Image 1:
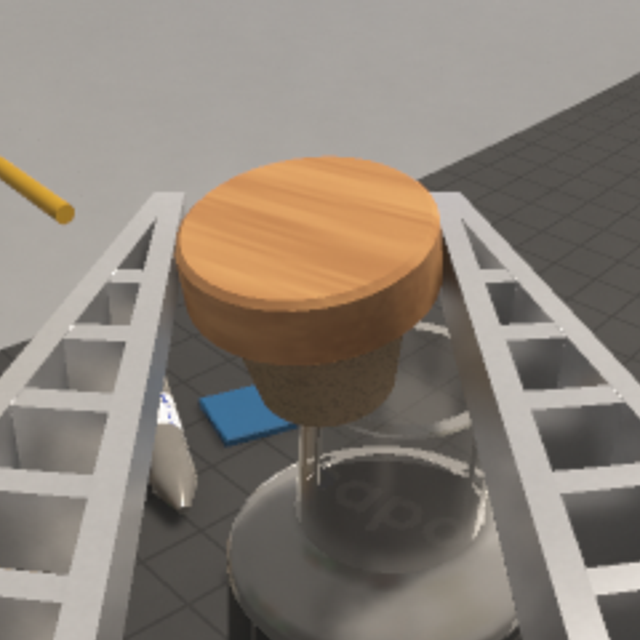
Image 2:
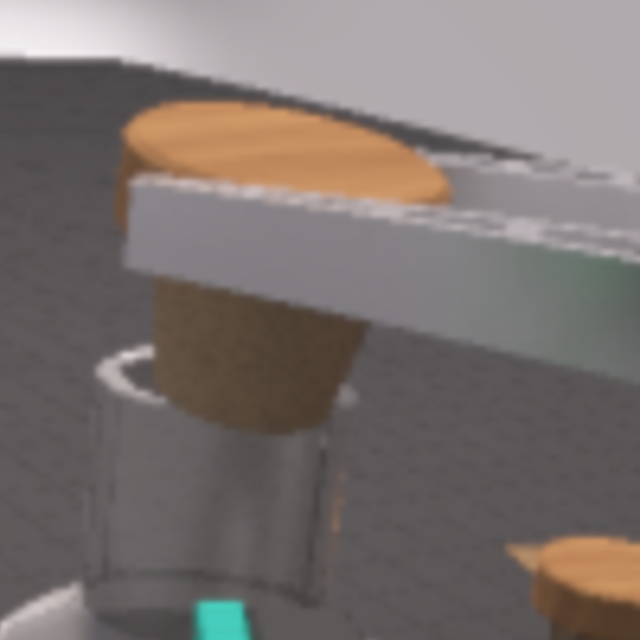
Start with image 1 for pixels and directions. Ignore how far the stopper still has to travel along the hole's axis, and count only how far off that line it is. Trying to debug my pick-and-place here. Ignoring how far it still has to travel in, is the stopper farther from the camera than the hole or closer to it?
Closer
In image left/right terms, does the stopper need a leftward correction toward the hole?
No
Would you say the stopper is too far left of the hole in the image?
Yes
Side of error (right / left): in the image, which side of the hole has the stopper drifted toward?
Left
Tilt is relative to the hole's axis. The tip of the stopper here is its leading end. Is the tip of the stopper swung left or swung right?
It's swung right.
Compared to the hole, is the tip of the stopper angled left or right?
Right.
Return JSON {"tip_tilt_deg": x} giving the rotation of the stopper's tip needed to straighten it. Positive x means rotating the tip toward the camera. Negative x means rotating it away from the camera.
{"tip_tilt_deg": 7}
